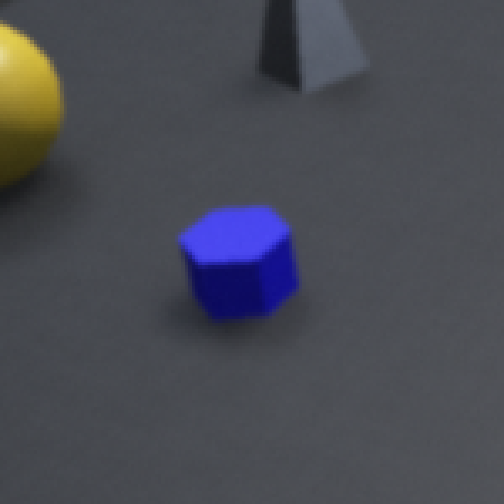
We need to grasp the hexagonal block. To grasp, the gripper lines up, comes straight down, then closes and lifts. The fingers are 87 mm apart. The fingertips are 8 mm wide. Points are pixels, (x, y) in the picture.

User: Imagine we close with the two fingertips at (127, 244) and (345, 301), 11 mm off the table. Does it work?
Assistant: Yes.
